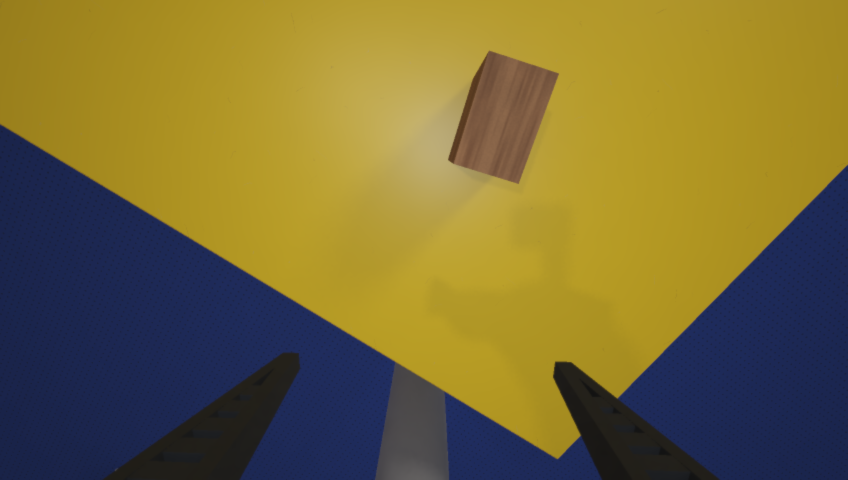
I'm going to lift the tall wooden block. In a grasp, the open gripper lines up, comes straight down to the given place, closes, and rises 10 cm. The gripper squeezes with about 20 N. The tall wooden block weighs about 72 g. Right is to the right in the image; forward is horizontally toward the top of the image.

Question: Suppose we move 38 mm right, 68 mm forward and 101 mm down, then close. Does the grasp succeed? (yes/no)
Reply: yes

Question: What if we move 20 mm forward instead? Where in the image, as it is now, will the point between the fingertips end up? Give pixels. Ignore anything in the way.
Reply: [426, 292]

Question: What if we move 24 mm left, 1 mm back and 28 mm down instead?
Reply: [356, 317]
